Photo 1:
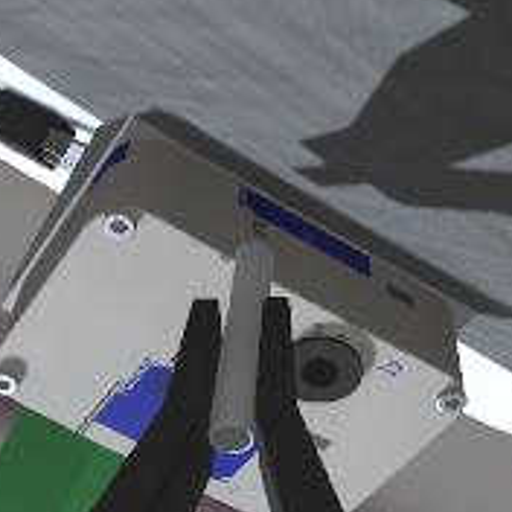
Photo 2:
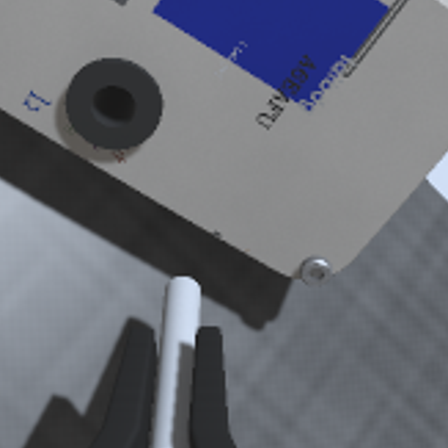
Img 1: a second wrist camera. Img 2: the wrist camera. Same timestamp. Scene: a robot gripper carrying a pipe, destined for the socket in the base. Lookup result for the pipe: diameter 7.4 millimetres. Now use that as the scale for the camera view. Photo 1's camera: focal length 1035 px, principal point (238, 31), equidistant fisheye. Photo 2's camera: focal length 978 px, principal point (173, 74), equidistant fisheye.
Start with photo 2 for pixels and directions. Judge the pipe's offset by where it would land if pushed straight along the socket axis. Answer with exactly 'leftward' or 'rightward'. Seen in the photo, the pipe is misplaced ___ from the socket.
rightward
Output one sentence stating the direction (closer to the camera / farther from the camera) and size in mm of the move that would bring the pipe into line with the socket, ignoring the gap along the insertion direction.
Move it 34.8 mm closer to the camera.
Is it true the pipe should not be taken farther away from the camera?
Yes
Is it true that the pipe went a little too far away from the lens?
Yes
